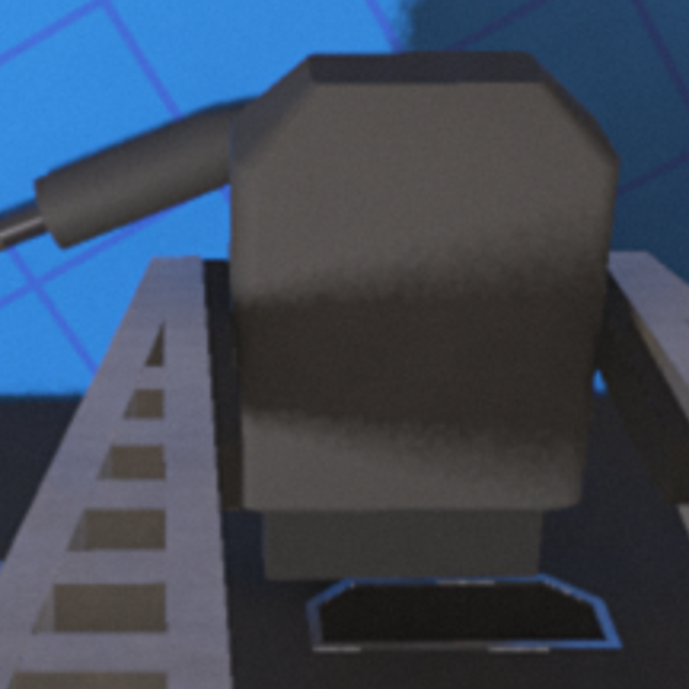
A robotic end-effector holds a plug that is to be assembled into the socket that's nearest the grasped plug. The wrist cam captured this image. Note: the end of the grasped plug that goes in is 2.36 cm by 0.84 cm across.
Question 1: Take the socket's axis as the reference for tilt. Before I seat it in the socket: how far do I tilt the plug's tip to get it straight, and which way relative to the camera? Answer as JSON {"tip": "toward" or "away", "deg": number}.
{"tip": "toward", "deg": 2.5}
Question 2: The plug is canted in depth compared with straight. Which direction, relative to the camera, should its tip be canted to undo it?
Toward the camera
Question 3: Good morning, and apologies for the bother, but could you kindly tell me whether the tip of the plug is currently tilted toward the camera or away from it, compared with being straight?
Away
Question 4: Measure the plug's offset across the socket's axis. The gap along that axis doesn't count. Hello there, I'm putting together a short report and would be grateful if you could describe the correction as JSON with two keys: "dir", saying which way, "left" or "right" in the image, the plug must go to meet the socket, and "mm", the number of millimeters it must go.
{"dir": "right", "mm": 6}
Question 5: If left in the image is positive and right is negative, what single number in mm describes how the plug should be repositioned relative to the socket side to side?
-6 mm
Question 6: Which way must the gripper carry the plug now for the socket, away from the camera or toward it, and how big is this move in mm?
Toward the camera, 4 mm.
